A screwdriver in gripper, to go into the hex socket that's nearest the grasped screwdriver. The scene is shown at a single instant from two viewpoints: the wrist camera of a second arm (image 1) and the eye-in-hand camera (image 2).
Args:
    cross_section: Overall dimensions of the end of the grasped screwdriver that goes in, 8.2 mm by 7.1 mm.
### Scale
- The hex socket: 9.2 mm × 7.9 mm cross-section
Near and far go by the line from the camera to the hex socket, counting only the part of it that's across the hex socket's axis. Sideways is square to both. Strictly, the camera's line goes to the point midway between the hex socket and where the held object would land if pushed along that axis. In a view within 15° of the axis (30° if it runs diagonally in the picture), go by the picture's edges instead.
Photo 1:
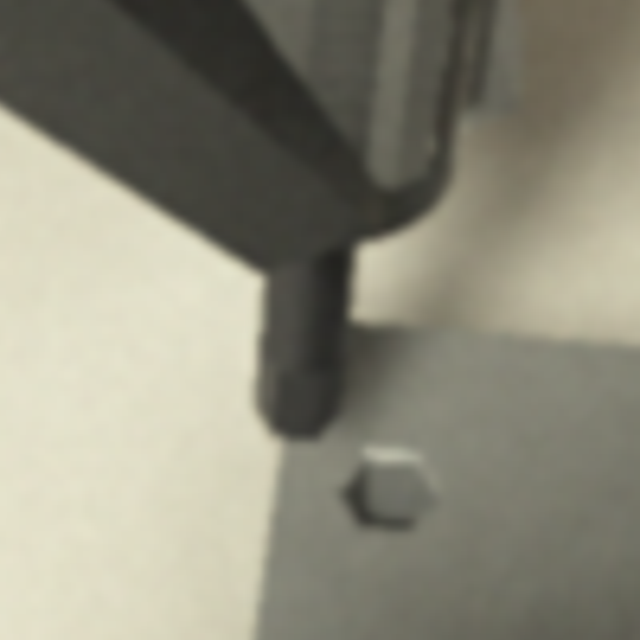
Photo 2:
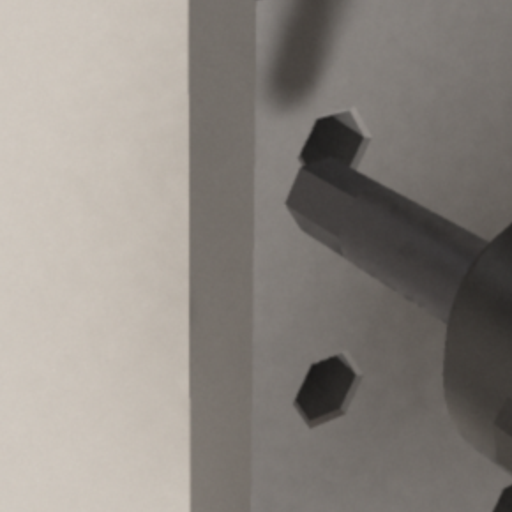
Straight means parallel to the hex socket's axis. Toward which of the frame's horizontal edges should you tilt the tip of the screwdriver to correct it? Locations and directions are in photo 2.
Toward the top edge
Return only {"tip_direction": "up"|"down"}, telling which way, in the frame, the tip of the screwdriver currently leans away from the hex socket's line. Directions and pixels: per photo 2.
{"tip_direction": "down"}
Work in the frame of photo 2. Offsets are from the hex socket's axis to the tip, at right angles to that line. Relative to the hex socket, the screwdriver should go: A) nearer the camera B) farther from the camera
B
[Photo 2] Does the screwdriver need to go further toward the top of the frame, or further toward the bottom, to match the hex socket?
Further toward the top
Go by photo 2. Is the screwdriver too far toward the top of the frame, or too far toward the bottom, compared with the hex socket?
Too far toward the bottom
